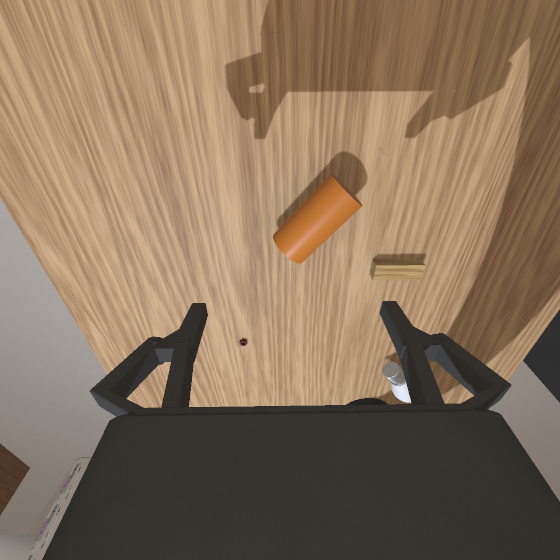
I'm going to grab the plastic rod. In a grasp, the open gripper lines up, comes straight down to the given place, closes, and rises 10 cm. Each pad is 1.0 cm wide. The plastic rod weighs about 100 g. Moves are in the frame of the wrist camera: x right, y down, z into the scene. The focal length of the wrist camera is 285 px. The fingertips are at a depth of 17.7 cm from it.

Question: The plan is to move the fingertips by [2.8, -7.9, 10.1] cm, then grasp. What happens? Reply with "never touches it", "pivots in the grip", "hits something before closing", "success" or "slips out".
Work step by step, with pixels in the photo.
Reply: Open fingertips: [262, 217] and [373, 216]
Their height above the table: 1.9 cm
Way in: clear.
The fingers overlap it by 2.3 cm from their tips.
Width at the pads: 6.3 cm
Once gripped, the pads press on it about 20° from head-on.
Weight: about 100 g
Center of mass: [315, 220], 0.4 cm horizontally from the middle of where it's gripped
The pads can hold that.
Answer: success

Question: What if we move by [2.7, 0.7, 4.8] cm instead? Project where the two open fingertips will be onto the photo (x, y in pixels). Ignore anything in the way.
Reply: [257, 311] and [393, 310]

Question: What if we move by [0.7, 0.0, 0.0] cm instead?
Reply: [218, 309] and [392, 307]

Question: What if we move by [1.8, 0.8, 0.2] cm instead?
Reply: [237, 322] and [408, 320]

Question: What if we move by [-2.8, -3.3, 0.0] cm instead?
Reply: [162, 256] and [336, 254]
